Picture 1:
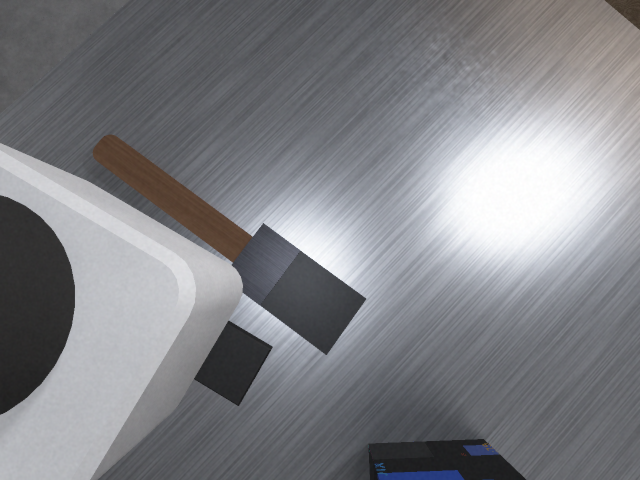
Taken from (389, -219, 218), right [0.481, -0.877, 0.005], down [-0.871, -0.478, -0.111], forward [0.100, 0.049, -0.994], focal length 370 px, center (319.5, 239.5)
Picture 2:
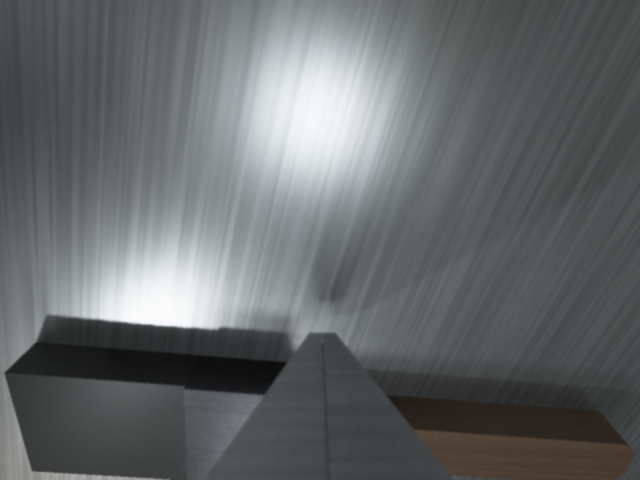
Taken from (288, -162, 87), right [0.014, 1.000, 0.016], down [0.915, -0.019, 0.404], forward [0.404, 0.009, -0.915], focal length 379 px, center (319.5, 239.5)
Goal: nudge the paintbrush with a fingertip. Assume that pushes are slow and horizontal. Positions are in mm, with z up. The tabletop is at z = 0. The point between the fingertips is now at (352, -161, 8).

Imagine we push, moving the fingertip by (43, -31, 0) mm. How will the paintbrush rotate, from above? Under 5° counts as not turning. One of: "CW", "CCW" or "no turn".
CCW
